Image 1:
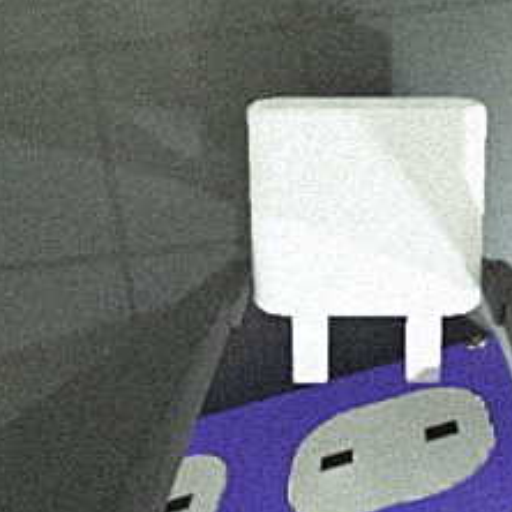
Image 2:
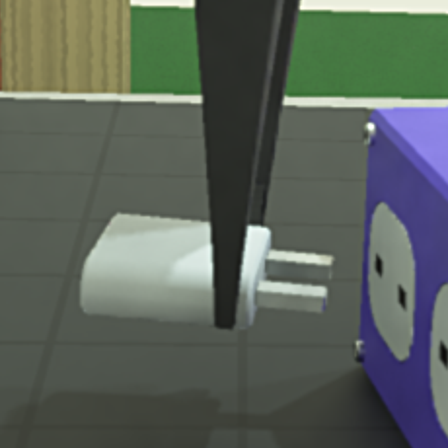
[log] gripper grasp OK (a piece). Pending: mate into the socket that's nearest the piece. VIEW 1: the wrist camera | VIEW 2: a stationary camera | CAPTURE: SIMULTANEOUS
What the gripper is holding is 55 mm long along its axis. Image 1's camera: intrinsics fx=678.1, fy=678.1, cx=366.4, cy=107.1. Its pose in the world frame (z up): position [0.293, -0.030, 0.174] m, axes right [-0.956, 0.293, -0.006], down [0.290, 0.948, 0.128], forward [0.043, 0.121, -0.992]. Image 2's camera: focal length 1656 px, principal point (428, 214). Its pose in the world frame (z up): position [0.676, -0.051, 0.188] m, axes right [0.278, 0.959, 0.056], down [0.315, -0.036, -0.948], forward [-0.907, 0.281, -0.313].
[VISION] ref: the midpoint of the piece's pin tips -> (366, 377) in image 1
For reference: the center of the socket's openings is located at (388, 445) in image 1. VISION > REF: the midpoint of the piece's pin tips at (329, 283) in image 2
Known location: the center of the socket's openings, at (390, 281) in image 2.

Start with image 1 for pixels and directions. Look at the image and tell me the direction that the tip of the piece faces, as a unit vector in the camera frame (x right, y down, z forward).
[0.00, 0.99, 0.17]
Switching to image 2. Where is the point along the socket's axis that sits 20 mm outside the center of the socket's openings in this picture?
(309, 285)
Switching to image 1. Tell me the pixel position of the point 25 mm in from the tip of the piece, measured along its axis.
(366, 258)
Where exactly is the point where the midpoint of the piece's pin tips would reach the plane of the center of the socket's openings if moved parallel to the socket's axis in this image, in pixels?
(388, 445)
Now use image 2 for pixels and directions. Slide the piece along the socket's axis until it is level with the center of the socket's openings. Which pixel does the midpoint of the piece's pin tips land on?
(390, 280)
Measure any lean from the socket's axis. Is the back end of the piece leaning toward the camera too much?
No
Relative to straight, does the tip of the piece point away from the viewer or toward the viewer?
toward
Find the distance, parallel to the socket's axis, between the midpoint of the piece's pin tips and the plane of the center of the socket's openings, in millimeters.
15.1 mm
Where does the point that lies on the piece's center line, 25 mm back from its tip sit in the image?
(225, 273)
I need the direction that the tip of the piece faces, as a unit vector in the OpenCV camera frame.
[1.00, 0.10, 0.02]
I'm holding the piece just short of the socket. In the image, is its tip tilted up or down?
Down
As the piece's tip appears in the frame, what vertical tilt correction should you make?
Tip tilted up
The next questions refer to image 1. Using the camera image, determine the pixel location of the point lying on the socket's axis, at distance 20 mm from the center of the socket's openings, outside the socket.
(359, 355)
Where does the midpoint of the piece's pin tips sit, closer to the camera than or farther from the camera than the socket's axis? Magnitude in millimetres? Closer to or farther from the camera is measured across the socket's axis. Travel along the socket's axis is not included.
0.1 mm closer
